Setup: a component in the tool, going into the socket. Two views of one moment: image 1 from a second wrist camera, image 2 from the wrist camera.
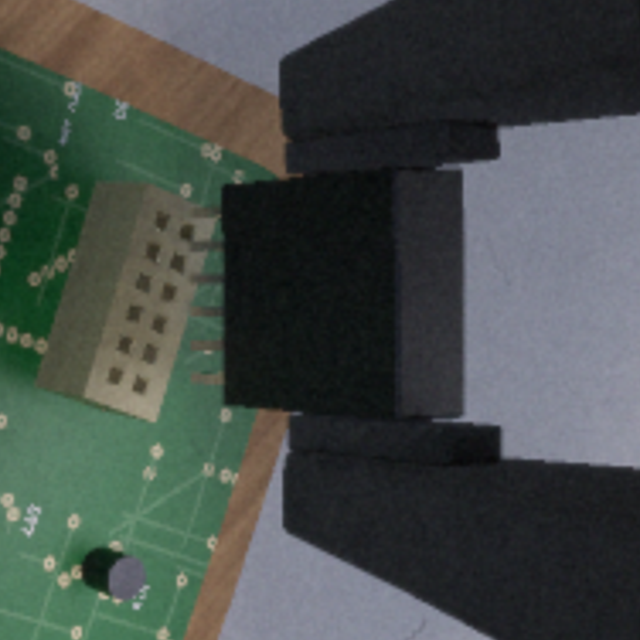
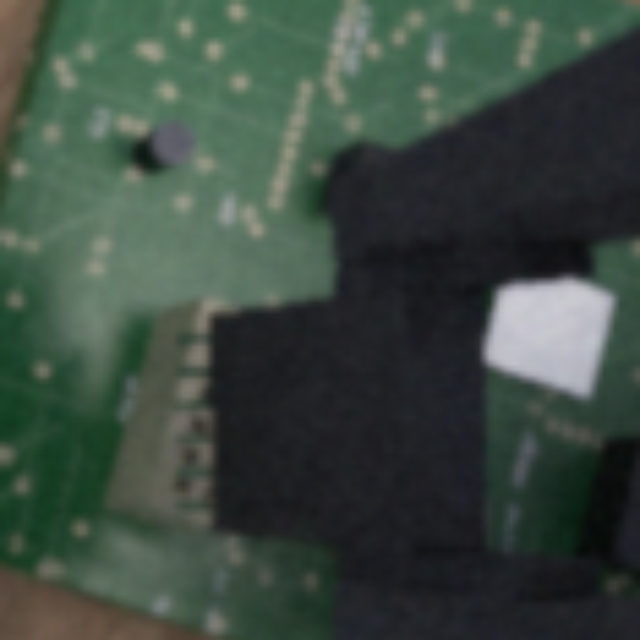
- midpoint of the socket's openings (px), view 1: [152, 303]
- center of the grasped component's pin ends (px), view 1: [207, 295]
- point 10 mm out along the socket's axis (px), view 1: [226, 312]
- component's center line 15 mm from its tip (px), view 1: [316, 294]
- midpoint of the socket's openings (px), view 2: [218, 414]
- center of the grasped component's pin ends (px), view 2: [195, 422]
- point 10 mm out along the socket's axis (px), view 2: [286, 404]
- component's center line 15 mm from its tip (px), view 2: [313, 421]
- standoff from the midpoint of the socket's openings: 3 mm
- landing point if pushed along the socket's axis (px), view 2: [178, 424]
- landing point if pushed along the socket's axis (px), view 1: [187, 293]

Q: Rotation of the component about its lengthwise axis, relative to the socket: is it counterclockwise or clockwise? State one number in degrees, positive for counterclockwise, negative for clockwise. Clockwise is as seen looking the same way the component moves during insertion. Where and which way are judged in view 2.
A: +18.6

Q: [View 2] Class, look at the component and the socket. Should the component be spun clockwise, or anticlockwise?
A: clockwise

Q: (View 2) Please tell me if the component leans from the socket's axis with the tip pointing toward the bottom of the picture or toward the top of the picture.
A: up

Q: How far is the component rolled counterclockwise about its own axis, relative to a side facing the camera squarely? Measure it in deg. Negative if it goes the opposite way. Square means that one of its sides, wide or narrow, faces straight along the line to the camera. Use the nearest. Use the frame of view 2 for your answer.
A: 0.0

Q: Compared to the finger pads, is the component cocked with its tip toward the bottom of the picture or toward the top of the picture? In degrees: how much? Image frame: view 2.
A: 0.0 deg

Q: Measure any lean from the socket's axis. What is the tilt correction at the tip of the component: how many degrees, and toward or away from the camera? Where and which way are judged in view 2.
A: 2.8° away from the camera

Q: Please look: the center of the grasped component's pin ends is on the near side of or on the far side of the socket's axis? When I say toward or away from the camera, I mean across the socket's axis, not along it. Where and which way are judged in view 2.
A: near side

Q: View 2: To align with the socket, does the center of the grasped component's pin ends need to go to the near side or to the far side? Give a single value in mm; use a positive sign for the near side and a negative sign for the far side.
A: -3
